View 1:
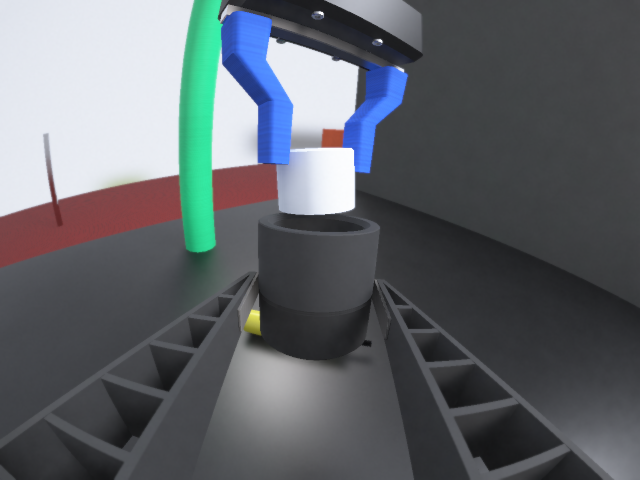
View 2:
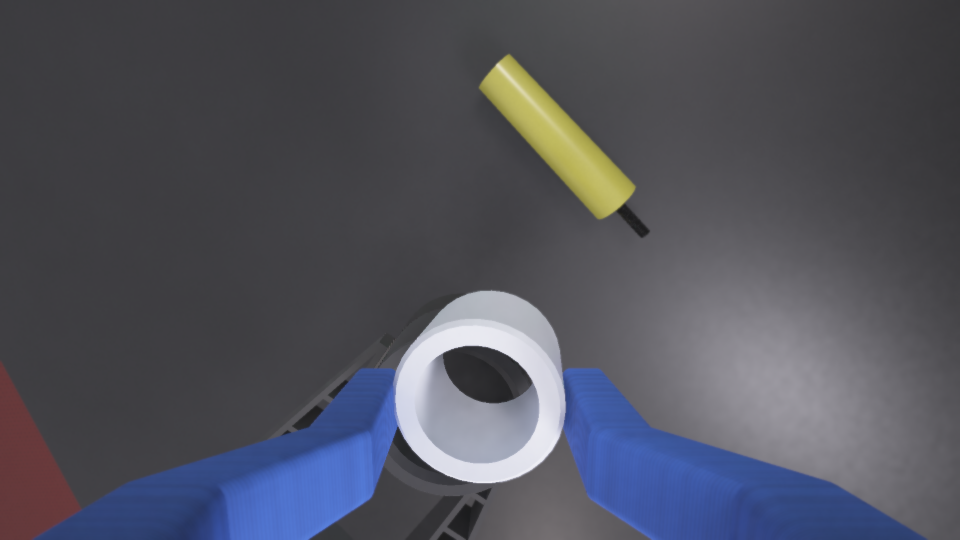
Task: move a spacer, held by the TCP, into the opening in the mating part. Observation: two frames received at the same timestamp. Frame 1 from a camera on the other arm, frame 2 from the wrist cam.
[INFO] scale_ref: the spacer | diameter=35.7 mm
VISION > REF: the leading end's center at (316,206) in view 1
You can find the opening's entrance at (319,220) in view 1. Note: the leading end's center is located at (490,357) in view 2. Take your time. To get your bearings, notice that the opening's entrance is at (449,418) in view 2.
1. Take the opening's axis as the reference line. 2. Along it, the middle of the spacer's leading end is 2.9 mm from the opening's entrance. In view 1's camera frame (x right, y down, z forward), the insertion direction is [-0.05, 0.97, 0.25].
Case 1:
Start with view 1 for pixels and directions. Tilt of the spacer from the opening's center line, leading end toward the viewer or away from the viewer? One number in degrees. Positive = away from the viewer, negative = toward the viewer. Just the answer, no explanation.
4
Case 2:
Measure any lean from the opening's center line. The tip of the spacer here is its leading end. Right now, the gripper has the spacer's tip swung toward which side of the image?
Right
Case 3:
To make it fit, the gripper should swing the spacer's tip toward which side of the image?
Left
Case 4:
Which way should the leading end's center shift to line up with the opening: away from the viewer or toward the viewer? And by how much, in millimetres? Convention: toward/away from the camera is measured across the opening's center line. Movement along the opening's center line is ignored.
Toward, 21.8 mm
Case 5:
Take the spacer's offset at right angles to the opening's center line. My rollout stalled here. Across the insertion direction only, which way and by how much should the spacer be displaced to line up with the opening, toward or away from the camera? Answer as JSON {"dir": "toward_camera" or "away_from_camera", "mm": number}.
{"dir": "toward_camera", "mm": 21.8}
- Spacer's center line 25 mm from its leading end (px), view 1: (314,153)
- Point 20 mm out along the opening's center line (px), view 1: (322,170)
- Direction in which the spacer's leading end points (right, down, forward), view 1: [0.03, 0.95, 0.30]
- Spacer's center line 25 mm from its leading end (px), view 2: (477,401)
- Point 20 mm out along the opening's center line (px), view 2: (440,460)
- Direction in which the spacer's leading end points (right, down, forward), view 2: [0.13, -0.17, 0.98]
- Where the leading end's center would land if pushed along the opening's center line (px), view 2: (490,353)
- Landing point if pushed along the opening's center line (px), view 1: (316,212)
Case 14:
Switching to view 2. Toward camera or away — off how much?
19.9 mm toward the camera.
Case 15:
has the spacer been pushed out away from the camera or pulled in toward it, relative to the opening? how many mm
pulled in toward the camera, 19.9 mm
